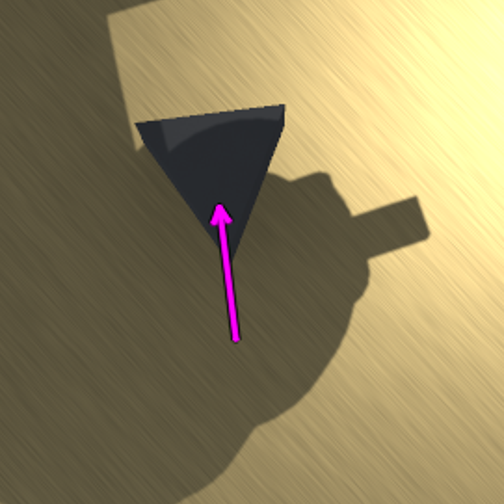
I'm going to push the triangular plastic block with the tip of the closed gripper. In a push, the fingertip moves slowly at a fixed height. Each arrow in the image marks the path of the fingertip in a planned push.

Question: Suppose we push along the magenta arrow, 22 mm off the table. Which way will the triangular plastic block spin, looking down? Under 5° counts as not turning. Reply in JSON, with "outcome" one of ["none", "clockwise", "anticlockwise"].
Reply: {"outcome": "none"}
